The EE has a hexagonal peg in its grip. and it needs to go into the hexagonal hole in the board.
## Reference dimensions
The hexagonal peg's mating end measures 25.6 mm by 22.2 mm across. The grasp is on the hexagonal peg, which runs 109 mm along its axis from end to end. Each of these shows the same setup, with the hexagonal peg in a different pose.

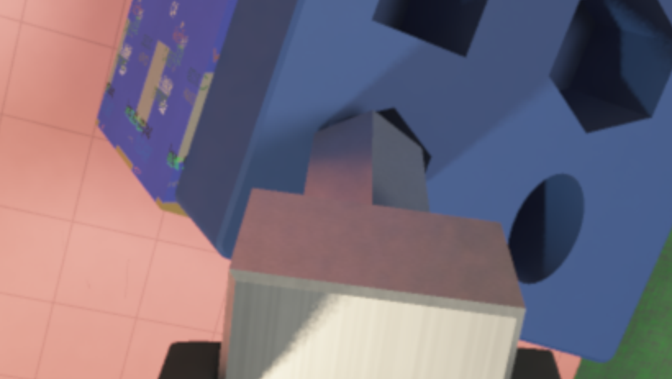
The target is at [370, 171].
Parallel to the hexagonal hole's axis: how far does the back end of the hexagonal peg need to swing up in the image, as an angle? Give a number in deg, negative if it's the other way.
2.5
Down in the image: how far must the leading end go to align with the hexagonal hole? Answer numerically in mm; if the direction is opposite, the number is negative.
1.5
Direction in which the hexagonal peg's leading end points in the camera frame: [0.01, -0.46, 0.89]

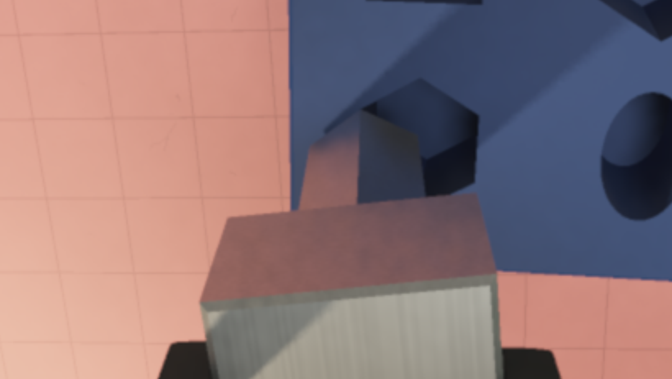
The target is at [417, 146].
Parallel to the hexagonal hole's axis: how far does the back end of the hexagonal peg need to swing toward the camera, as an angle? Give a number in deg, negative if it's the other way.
-2.3
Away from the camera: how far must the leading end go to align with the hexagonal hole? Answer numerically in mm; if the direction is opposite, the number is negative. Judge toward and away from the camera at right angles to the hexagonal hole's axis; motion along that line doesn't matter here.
-7.5
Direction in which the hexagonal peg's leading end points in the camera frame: [0.01, -0.46, 0.89]

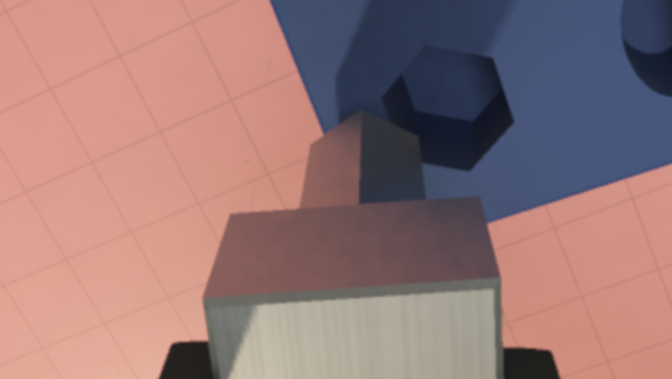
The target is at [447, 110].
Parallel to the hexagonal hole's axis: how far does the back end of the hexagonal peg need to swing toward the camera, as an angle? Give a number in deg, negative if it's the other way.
-2.7
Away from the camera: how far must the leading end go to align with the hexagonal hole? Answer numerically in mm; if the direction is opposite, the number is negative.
-13.5
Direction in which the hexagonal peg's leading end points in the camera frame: [0.01, -0.46, 0.89]

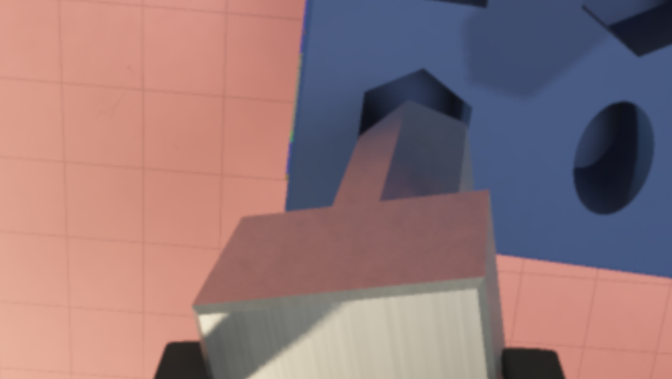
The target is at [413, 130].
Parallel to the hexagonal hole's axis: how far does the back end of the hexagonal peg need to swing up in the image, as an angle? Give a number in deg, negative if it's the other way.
1.3
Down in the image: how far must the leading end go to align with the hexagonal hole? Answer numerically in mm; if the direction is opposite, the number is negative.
0.7
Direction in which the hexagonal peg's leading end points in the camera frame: [0.11, -0.48, 0.87]

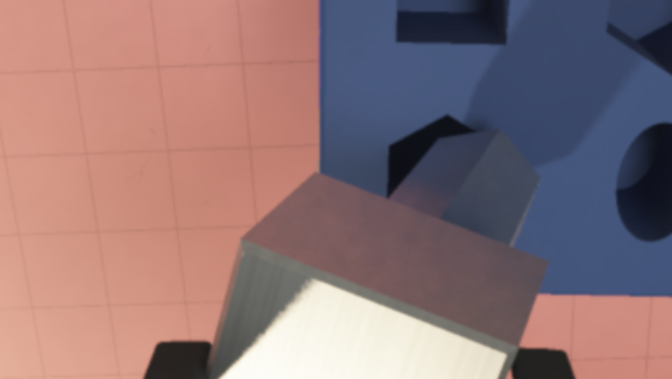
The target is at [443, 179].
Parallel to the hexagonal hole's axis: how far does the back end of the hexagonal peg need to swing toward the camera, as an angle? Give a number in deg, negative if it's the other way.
-5.0
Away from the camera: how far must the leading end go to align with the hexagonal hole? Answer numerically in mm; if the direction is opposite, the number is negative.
0.7
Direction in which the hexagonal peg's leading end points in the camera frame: [0.25, -0.42, 0.87]
